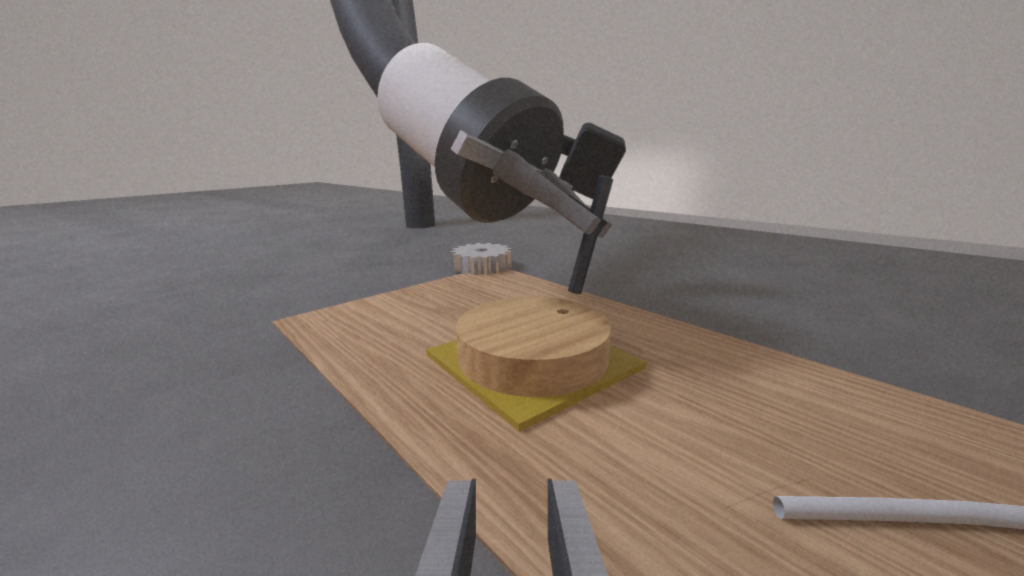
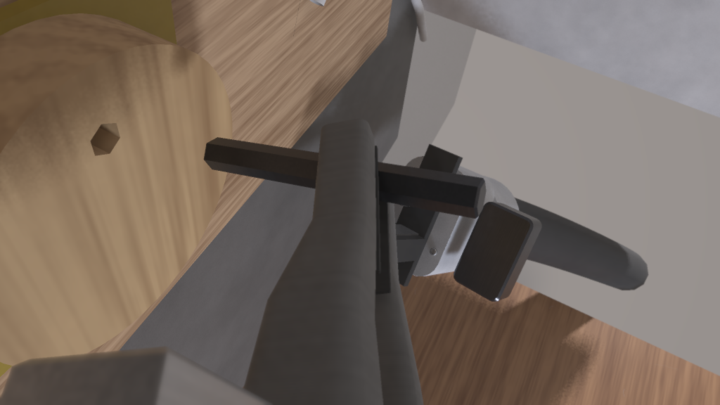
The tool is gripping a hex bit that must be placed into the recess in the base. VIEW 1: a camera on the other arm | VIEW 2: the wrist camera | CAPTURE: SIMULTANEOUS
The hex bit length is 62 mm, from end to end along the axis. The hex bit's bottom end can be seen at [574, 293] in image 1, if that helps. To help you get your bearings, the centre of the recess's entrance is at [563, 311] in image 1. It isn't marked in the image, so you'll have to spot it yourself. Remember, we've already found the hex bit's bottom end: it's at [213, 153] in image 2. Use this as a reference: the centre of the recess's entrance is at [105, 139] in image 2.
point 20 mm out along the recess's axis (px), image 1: [564, 278]
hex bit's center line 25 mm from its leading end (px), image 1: [586, 247]
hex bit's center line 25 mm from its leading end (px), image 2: [306, 168]
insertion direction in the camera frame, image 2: [-0.89, -0.41, 0.20]
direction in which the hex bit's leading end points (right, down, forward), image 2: [-0.90, -0.17, 0.40]
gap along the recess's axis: 16.5 mm
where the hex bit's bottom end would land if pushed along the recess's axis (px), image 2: [155, 125]
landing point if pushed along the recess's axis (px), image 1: [573, 321]
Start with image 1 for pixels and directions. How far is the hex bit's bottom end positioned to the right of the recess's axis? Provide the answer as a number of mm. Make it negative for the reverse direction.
5.7
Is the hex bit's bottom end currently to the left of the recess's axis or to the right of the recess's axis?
right
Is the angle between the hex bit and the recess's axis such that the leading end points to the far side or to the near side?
near side
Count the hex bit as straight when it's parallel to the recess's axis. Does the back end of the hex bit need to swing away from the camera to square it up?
No
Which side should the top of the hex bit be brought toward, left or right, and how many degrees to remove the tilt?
Left, 13°
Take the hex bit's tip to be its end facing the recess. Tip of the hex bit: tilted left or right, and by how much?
Left by 13°
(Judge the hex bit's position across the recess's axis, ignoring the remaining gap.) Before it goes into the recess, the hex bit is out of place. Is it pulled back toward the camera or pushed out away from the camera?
Pulled back
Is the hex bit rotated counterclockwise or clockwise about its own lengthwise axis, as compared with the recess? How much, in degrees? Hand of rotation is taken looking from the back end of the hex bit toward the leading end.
counterclockwise, 18°
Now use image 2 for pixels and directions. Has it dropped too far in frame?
No
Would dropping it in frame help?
Yes
